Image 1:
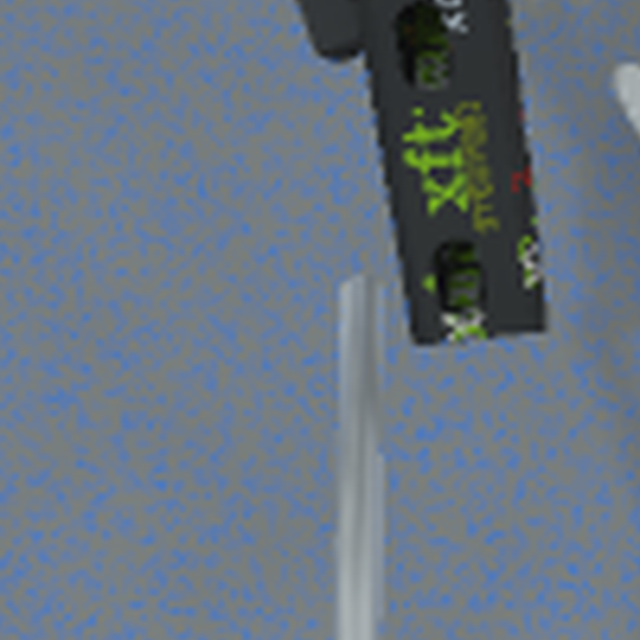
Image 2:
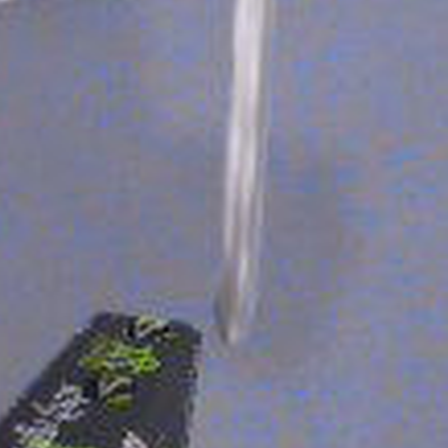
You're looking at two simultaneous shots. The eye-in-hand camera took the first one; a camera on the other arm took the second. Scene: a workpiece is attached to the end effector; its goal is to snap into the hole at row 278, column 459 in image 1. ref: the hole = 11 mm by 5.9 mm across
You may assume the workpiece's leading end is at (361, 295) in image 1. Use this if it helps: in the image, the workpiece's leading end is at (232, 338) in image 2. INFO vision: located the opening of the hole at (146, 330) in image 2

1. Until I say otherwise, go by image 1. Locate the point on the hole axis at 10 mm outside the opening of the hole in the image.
(459, 320)
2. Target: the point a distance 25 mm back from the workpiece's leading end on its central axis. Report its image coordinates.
(360, 403)
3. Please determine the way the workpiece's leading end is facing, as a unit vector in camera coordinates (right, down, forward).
[-0.01, -0.46, 0.89]
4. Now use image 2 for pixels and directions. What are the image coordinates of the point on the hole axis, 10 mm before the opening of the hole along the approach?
(153, 260)
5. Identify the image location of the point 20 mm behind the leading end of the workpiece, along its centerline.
(243, 196)
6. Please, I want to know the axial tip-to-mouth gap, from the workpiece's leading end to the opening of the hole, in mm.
0.2 mm
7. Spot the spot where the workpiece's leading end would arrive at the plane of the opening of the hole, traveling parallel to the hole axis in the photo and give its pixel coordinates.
(232, 340)
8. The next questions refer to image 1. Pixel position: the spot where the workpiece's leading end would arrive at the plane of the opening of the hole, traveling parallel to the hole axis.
(361, 294)
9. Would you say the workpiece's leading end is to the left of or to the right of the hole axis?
left
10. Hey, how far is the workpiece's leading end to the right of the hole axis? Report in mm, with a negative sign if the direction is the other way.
-11.9
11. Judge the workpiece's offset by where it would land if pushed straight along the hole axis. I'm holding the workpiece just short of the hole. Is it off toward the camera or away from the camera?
It's off away from the camera.
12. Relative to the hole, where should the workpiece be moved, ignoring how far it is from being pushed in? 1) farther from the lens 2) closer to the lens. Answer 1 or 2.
2
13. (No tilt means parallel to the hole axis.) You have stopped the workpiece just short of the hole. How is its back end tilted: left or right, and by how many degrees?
Right, 2°
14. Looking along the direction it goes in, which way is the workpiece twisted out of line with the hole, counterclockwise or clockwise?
It's twisted 10° clockwise out of line.
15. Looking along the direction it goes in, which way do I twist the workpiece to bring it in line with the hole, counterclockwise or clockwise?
Twist it 10° counterclockwise.
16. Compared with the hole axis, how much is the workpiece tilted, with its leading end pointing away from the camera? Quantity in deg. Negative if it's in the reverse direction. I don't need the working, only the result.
1
